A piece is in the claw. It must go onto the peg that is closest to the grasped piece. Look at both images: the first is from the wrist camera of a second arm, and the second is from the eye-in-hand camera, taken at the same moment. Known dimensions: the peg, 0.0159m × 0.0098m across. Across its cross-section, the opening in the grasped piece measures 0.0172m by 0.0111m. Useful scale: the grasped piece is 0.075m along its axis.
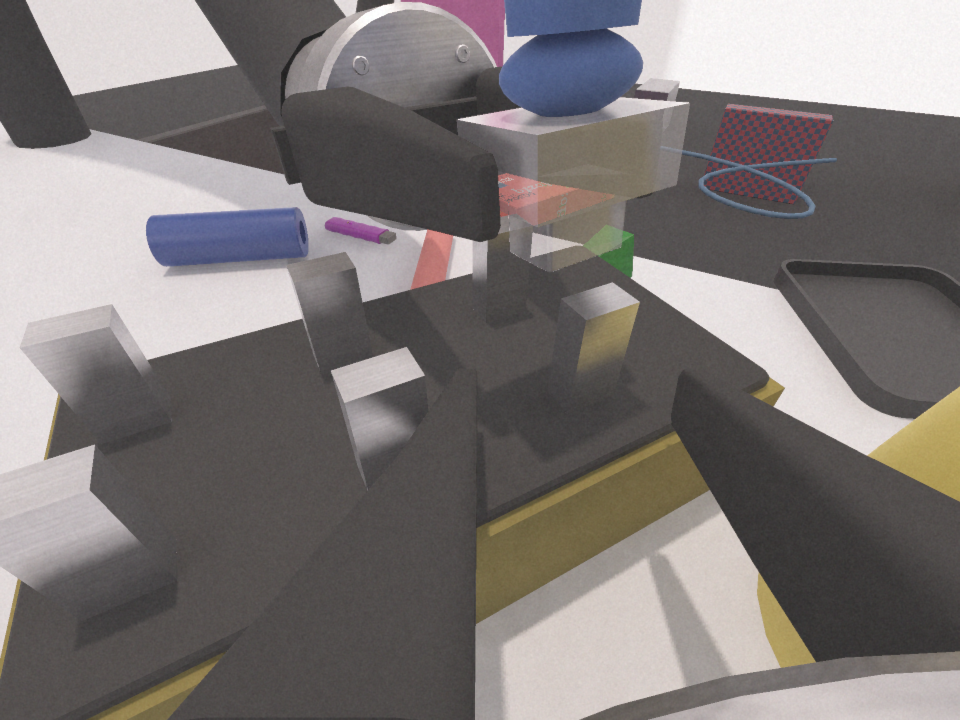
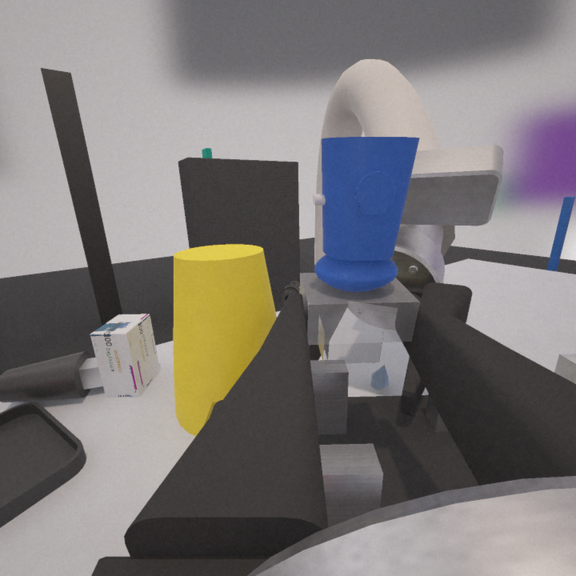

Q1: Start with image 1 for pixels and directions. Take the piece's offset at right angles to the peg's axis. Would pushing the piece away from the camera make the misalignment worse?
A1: Yes
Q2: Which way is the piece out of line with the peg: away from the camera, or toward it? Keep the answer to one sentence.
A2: It is out of line away from the camera.
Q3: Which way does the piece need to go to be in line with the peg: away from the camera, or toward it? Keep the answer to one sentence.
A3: It needs to go toward the camera.
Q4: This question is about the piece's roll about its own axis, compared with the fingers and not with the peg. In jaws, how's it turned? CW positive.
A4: -3°
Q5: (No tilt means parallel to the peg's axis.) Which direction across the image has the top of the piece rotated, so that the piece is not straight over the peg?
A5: Left
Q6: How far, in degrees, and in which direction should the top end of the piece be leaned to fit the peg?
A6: 6° to the right
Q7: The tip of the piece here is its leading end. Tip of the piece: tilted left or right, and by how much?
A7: Right by 6°
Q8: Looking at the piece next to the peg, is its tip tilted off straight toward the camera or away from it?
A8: Its tip is tilted off toward the camera.
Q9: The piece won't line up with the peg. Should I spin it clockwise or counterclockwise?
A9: Spin it 3° clockwise.
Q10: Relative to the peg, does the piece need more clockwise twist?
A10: Yes.
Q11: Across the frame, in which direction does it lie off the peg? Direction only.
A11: left
